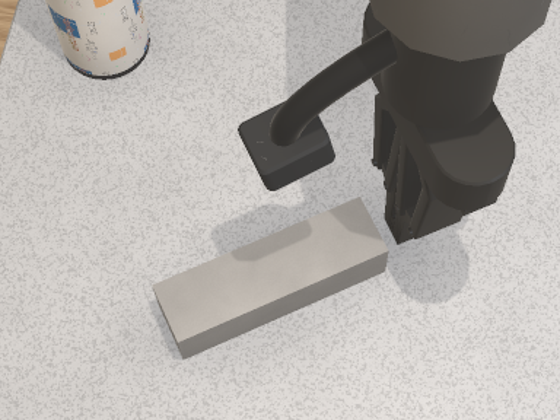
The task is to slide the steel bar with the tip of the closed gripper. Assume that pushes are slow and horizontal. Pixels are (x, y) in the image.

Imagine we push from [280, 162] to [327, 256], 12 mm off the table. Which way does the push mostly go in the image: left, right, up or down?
down

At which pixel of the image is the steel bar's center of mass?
[271, 278]

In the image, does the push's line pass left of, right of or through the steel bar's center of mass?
Right of it

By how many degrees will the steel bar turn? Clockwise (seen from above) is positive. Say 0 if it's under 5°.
23
